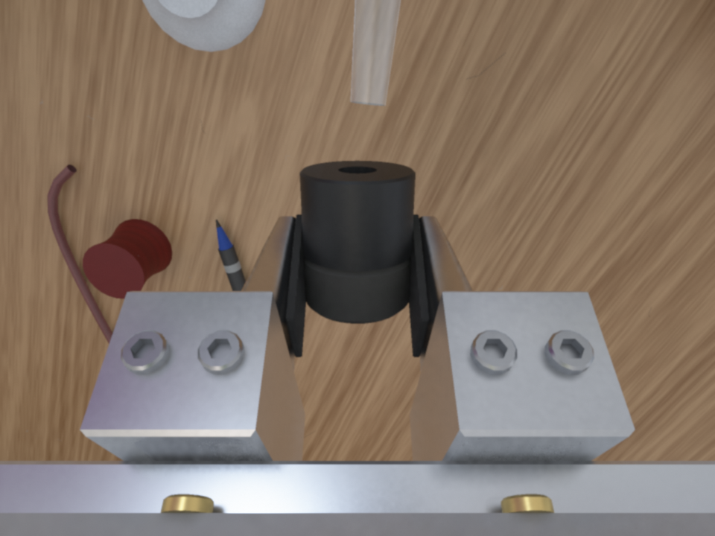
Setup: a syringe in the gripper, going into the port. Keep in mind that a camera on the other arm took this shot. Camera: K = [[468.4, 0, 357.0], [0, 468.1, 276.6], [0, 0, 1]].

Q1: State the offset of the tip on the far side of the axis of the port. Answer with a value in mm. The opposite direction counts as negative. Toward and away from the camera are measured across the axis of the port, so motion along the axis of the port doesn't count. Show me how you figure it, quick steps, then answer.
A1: Tip at (367, 103), port at (357, 169)
Gap along the axis ≈ 11.3 mm
Pushed straight in, it lands at (366, 203)
Its miss has a component of 32.5 px to the near side
Scale that way ≈ 1.51 px/mm
Offset = 32.5 / 1.51 = 21.5 mm
Answer: -21.5

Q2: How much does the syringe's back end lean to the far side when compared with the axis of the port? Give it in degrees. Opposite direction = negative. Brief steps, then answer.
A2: If it were straight, the syringe would be seen about 87° from end-on
It's seen about 87° from end-on
Its back end leans 87 - 87 = 0°
Answer: 0

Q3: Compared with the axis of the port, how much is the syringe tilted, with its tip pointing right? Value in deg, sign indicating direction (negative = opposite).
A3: -5
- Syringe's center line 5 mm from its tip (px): (372, 54)
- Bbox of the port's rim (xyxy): [338, 166, 377, 173]
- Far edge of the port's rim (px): (357, 166)
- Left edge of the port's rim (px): (338, 169)
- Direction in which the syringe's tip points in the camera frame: [-0.09, 0.91, 0.40]
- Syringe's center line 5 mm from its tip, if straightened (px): (368, 53)
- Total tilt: 5°
